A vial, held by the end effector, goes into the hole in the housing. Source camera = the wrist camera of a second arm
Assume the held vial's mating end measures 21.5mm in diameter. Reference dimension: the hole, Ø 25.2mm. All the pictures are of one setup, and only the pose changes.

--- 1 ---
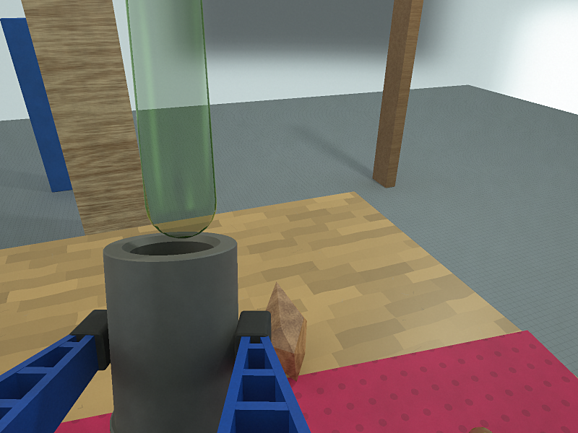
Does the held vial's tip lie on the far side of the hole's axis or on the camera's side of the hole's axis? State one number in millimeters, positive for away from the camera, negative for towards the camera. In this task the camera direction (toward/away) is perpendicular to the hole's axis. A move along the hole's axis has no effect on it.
1.4

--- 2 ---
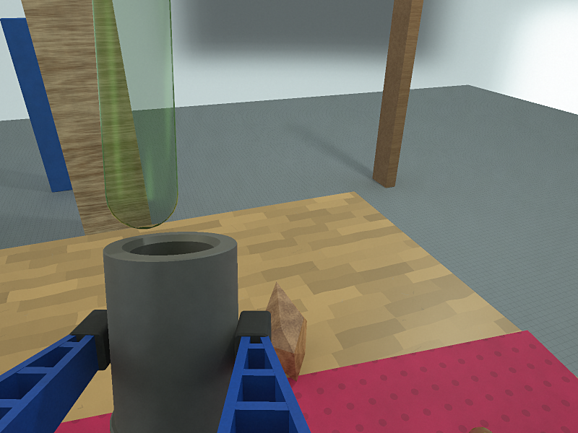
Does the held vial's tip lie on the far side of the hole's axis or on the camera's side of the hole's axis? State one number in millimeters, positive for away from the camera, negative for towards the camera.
7.1

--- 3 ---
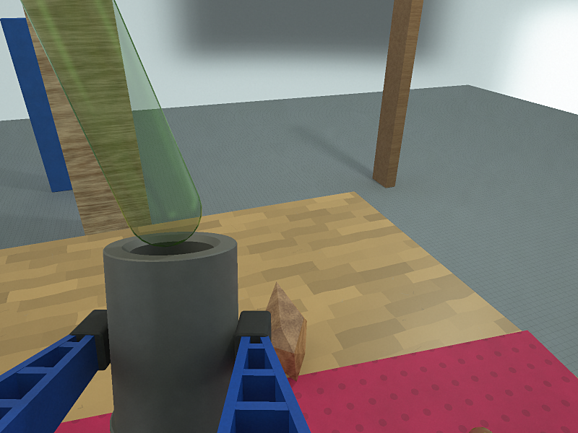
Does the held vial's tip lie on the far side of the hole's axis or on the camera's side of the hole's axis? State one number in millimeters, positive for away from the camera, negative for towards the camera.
-5.9

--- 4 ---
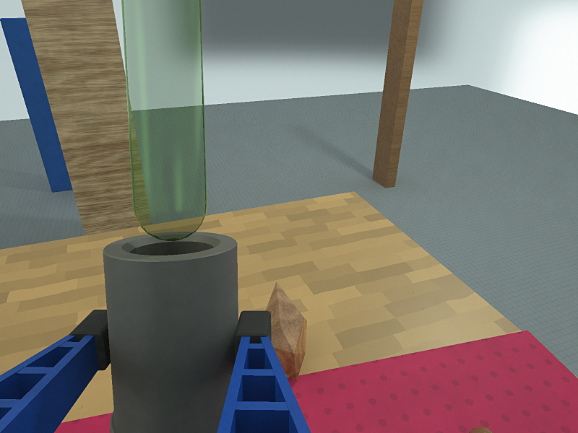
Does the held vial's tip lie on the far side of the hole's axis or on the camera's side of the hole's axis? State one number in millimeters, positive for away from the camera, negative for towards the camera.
0.0
